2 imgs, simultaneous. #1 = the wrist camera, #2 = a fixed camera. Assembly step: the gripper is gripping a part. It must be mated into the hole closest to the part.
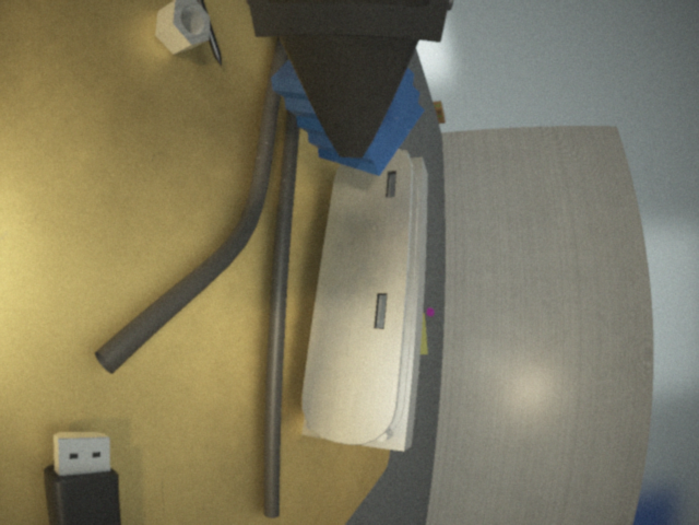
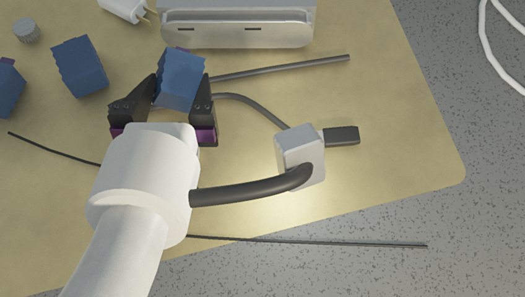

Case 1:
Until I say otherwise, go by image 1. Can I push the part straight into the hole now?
Not yet. Swing the part's tail end 2° to the near side, pivoting on its tip. Turn it 27° counterclockwise, as seen from its tail end. Move the part 2 mm left. Then slide it straight in.
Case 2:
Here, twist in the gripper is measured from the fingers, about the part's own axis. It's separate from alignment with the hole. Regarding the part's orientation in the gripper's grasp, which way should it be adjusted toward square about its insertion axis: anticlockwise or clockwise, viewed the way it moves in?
Anticlockwise
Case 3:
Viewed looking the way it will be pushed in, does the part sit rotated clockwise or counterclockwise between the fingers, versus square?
clockwise
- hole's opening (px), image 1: [391, 183]
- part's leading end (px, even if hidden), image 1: [380, 153]
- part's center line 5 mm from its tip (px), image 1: [377, 146]
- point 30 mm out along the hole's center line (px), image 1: [372, 146]
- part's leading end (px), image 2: [183, 48]
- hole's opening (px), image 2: [186, 29]
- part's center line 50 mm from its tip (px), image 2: [176, 95]
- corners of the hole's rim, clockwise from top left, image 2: [177, 28], [193, 27], [194, 30], [178, 30]
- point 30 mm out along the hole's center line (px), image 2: [183, 55]
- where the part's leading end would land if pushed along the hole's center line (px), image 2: [184, 28]
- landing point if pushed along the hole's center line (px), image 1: [393, 181]
